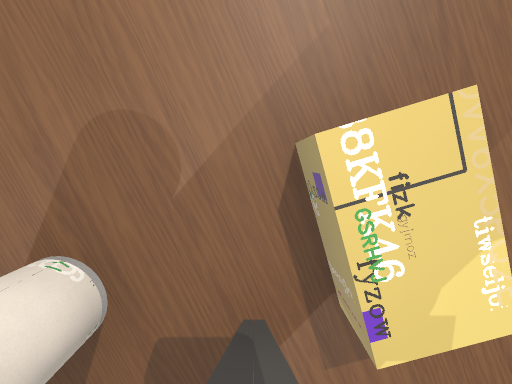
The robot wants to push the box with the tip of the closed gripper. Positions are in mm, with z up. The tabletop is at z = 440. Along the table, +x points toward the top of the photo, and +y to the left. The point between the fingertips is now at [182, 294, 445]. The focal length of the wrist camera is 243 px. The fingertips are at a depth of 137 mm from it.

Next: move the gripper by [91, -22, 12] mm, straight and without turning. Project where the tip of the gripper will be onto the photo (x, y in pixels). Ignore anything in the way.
[299, 162]

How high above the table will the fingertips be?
17 mm

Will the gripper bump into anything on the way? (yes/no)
yes
